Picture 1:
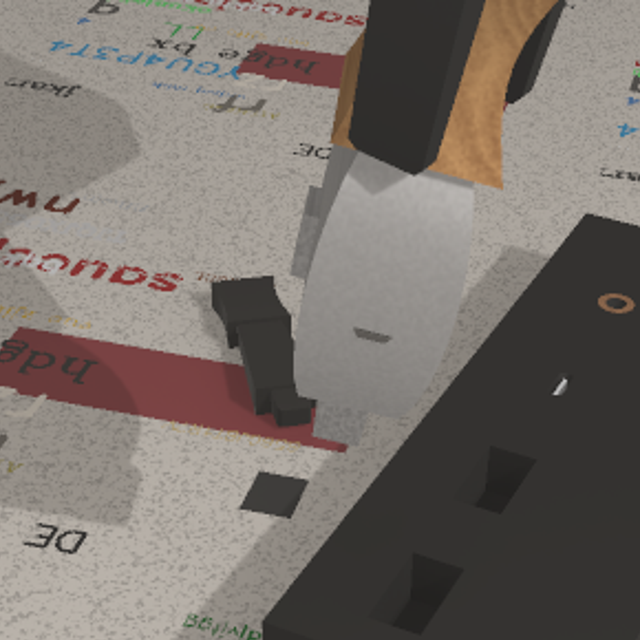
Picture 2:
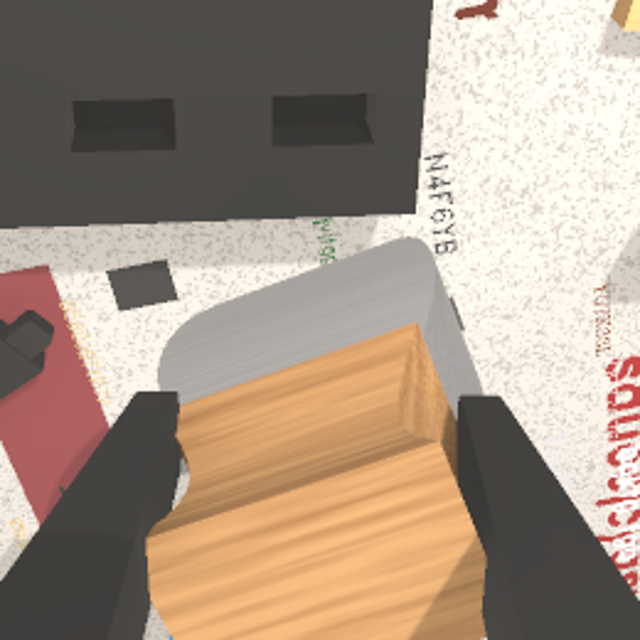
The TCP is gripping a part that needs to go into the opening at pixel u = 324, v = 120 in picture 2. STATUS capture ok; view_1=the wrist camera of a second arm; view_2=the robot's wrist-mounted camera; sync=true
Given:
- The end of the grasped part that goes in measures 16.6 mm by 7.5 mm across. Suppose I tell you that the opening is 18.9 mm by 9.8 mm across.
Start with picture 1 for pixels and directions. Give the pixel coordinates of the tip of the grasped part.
[338, 414]
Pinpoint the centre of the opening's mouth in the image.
[416, 592]
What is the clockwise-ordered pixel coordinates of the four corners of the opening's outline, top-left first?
[413, 552], [464, 569], [420, 635], [366, 617]
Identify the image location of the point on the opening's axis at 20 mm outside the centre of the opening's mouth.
[422, 500]
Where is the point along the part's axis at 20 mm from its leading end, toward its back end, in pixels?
[367, 308]
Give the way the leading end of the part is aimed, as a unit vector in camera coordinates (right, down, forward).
[-0.27, 0.74, 0.61]
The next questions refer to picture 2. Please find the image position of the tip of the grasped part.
[323, 288]
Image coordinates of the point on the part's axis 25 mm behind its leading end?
[322, 354]
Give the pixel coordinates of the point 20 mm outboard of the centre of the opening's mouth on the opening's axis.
[337, 171]
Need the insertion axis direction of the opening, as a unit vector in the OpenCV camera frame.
[-0.11, -0.57, 0.81]
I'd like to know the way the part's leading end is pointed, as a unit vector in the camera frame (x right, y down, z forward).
[0.00, -0.41, 0.91]
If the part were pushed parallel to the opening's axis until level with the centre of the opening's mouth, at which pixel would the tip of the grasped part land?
[305, 203]
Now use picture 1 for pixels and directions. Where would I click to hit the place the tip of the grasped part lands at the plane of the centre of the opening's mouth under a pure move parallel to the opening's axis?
[336, 553]
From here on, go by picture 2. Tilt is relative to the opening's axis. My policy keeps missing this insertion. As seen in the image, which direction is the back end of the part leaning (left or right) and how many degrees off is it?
Left, 4.1 degrees
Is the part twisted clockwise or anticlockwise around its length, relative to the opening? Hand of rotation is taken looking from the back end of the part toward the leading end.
anticlockwise
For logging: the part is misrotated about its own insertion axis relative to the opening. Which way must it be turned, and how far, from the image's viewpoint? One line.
clockwise 22.2 degrees
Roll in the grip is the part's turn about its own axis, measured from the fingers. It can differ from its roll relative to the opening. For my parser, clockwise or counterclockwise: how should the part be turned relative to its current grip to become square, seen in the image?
clockwise
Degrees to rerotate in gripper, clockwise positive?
+22.2°
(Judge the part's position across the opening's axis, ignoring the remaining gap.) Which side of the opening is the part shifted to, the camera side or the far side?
The far side, 15.7 mm.
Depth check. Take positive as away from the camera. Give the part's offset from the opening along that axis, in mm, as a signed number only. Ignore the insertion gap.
+15.7
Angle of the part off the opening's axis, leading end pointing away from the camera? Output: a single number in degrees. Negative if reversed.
11.7
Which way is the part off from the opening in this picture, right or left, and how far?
Left, 6.7 mm
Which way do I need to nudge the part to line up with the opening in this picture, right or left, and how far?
Right, 6.7 mm
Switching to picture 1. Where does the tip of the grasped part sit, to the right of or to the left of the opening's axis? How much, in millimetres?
14.1 mm left
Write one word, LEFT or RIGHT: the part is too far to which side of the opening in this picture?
LEFT
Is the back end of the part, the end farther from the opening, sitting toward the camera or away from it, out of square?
Away from it
